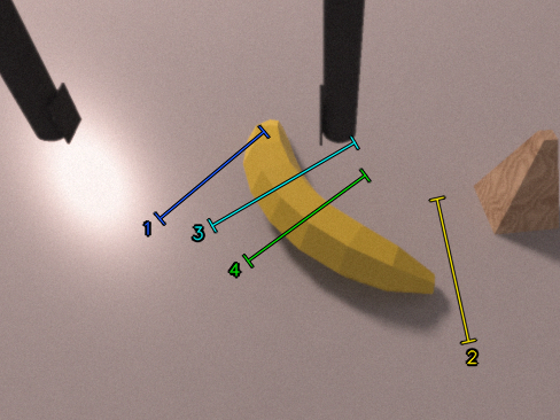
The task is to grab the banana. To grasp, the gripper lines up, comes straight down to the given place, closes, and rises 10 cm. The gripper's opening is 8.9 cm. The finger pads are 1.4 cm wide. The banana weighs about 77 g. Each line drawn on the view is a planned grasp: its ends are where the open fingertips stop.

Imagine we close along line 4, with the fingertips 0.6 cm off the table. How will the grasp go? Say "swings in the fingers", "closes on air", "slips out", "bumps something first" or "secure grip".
secure grip
